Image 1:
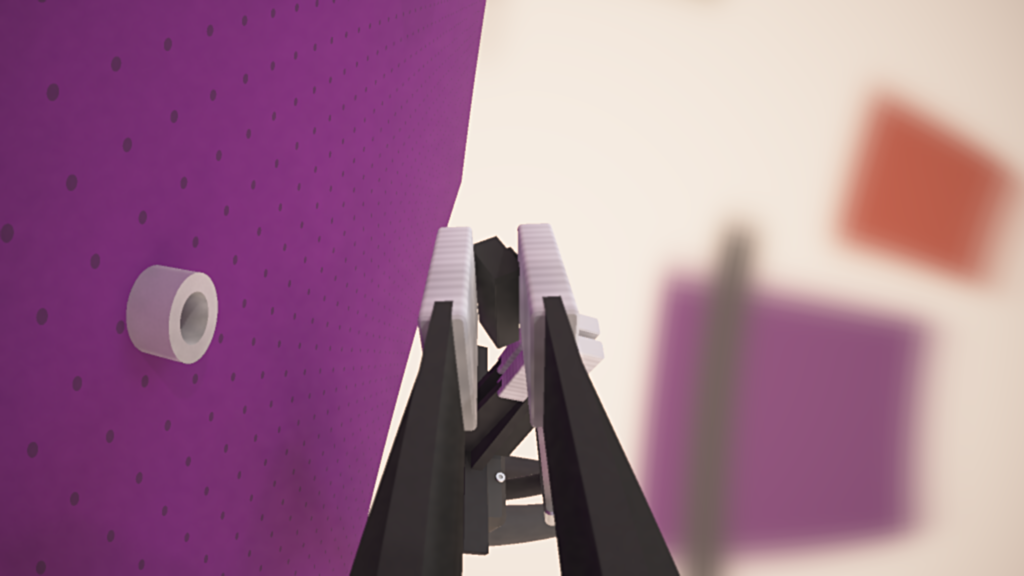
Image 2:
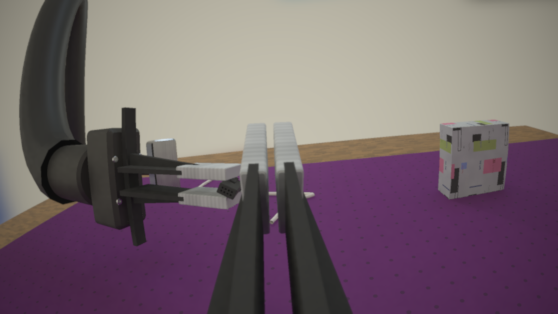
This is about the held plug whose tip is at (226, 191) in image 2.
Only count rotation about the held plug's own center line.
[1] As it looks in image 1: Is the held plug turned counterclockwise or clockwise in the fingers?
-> Counterclockwise

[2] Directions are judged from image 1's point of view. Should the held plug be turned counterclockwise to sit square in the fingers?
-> No

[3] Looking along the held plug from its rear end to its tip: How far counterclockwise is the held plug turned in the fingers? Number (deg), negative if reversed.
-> 26

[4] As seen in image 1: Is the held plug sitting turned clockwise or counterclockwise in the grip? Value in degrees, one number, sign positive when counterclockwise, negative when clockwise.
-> 26
